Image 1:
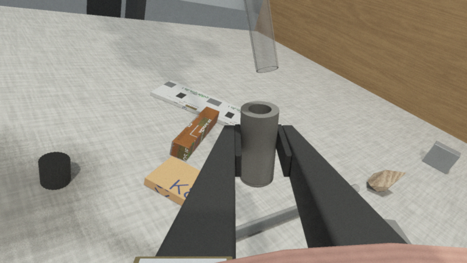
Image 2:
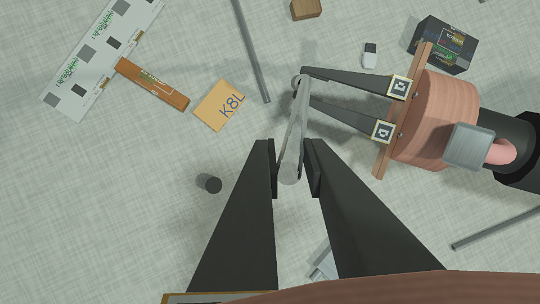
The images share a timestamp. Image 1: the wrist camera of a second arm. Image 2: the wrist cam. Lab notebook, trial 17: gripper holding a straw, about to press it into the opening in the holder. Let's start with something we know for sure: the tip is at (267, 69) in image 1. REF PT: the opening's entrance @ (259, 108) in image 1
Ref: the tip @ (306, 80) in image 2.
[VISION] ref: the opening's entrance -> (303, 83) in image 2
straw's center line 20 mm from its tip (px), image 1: (257, 9)
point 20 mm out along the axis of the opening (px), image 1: (262, 56)
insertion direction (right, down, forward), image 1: [0.00, 0.87, 0.50]
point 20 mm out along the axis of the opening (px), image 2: (307, 83)
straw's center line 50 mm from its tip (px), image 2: (303, 94)
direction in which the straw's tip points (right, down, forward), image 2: [0.13, -0.36, 0.92]
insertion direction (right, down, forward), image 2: [-0.03, -0.21, 0.98]
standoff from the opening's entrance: 15.3 mm
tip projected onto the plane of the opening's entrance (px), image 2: (303, 80)
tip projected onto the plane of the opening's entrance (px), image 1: (264, 108)

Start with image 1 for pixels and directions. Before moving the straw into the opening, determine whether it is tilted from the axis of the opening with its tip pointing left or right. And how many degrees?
right, 12 degrees

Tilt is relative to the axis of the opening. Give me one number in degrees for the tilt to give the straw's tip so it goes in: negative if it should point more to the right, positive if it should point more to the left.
+12°

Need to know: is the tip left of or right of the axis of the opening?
right

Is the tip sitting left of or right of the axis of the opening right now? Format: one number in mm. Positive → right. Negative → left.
1.9

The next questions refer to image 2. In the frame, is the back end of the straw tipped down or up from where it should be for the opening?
down

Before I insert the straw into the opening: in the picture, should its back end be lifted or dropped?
Lifted
